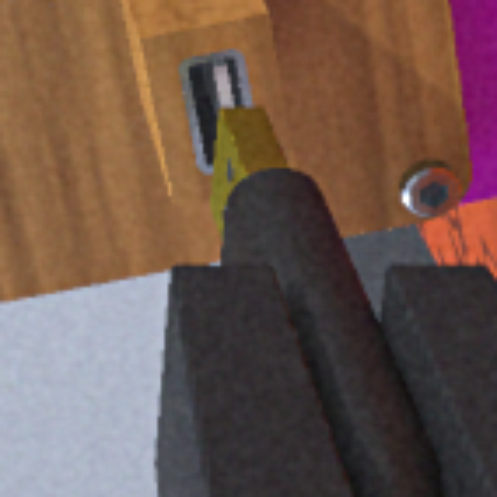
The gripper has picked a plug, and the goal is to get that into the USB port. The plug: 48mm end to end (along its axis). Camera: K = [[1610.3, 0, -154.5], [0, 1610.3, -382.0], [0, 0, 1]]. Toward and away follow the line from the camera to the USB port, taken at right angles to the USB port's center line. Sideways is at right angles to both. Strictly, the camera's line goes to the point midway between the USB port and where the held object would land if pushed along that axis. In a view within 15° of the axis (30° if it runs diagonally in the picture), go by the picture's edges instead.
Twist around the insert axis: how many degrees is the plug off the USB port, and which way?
13°, clockwise
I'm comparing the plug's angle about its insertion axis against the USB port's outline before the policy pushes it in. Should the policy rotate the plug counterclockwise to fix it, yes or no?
Yes.
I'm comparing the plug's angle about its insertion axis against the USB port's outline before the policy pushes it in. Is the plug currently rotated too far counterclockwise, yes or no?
No.
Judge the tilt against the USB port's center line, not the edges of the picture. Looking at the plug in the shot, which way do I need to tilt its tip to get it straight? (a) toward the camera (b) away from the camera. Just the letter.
b
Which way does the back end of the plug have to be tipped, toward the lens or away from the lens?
Toward the lens
